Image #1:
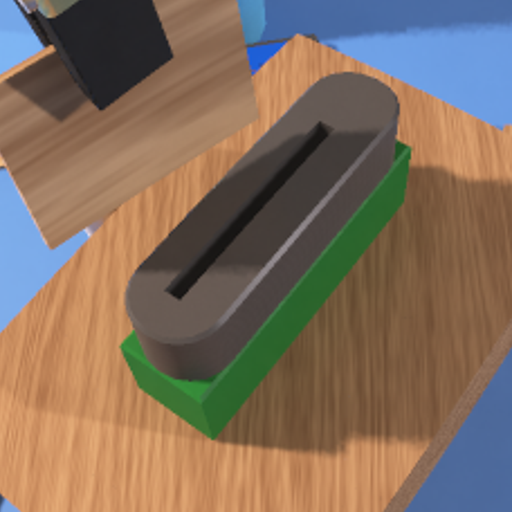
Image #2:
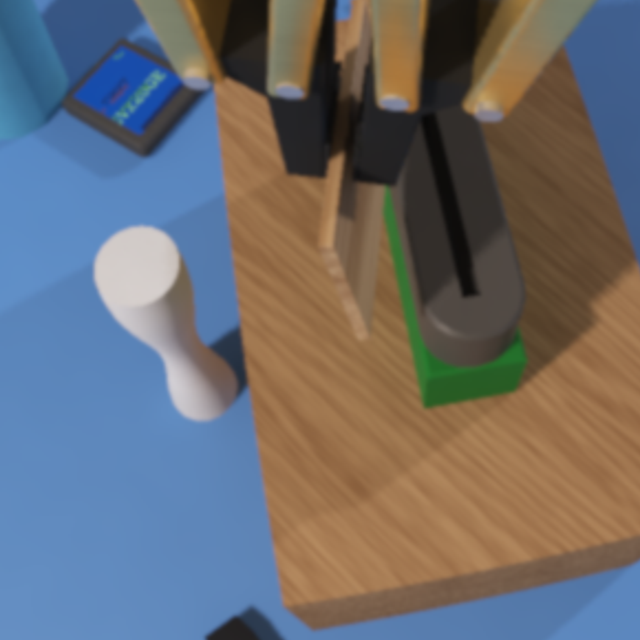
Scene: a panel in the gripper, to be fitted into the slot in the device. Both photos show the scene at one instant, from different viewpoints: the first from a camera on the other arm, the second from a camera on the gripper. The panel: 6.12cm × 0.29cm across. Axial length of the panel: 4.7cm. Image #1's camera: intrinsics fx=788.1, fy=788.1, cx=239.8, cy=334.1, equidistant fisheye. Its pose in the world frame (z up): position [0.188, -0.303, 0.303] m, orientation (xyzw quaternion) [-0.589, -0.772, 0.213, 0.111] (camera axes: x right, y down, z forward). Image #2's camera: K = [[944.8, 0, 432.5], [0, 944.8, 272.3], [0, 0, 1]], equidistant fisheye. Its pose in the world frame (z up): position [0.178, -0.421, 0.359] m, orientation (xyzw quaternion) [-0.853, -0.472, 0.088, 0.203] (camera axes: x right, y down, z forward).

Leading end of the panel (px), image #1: [155, 178]
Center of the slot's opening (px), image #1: [254, 203]
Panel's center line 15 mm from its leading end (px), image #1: [140, 132]
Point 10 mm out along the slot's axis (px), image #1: [251, 178]
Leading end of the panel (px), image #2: [376, 223]
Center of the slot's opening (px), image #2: [445, 187]
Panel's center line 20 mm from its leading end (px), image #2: [363, 180]
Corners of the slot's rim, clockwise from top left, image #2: [413, 92], [430, 89], [481, 295], [462, 298]
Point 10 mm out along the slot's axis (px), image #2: [447, 167]
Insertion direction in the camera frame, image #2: [-0.04, 0.43, 0.90]
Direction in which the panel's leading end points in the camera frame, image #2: [0.09, 0.44, 0.89]
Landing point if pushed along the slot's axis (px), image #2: [376, 239]
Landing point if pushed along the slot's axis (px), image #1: [161, 198]
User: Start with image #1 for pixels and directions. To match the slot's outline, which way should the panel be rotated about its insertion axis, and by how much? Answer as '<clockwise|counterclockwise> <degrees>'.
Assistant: counterclockwise 15
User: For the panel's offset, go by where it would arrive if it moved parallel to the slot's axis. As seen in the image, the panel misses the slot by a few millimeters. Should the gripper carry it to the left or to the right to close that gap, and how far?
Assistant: To the right, 22.3 mm
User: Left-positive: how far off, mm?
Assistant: 22.3 mm
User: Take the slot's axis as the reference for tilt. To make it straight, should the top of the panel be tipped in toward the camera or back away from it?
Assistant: It should be tipped 7 degrees in toward the camera.
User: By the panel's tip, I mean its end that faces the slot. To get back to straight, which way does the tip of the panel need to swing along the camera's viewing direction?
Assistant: Away from the camera
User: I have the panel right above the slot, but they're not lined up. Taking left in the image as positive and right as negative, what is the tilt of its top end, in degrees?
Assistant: 3°
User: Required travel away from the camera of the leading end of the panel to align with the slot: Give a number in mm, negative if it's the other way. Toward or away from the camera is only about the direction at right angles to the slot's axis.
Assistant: -6.9
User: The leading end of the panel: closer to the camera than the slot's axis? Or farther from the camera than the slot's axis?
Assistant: Farther
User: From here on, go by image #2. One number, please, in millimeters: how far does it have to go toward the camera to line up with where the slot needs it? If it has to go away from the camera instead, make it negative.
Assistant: -16.0 mm
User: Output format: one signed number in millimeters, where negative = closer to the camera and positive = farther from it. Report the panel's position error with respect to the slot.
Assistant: -16.0
